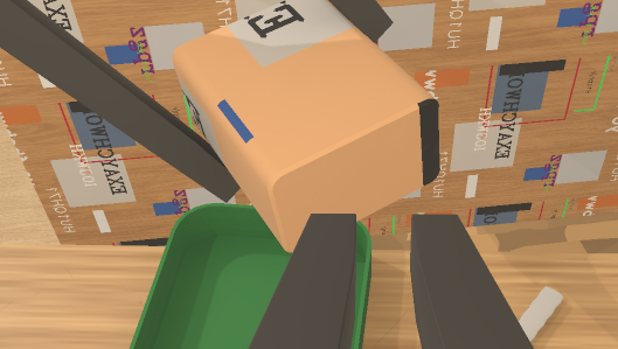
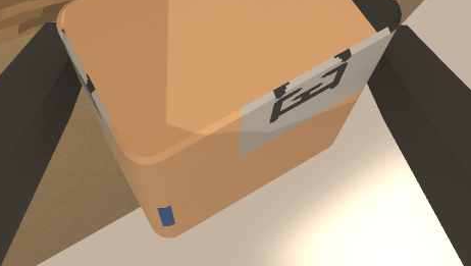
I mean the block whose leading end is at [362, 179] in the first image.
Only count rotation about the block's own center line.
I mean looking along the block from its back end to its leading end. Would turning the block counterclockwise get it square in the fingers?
No

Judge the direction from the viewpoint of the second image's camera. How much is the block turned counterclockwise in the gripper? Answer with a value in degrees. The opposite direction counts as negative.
31

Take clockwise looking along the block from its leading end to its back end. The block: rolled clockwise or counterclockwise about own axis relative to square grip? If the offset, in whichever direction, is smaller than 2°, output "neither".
Clockwise

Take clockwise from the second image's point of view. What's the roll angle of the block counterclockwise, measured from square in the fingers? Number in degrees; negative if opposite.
31
